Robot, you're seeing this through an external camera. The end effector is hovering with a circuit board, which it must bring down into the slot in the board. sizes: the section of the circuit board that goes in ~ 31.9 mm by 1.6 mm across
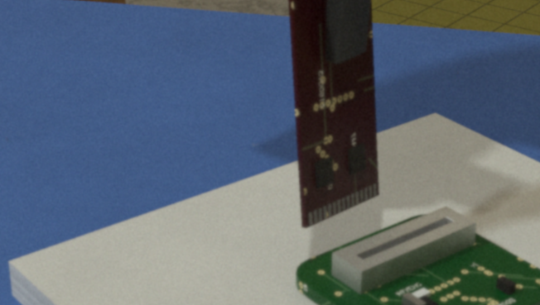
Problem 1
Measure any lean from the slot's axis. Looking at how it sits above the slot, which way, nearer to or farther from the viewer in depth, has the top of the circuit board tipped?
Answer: Away from the viewer
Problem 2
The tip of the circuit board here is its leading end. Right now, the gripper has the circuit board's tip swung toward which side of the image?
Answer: Right
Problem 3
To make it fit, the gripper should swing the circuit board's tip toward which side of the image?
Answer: Left
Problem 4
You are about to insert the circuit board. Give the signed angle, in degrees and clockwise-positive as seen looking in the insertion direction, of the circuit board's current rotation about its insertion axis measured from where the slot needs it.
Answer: -11°
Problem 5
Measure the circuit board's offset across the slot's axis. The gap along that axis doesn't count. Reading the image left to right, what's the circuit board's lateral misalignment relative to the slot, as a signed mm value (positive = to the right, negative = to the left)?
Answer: -17.8 mm
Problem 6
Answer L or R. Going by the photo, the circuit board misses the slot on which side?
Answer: L
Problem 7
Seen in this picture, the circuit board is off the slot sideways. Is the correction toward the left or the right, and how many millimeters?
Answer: Toward the right, 17.8 mm
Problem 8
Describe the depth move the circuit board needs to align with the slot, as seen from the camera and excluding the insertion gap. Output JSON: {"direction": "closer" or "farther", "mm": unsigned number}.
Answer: {"direction": "closer", "mm": 4.6}
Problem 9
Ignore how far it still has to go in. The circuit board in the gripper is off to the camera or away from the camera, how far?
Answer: Away from the camera, 4.6 mm.
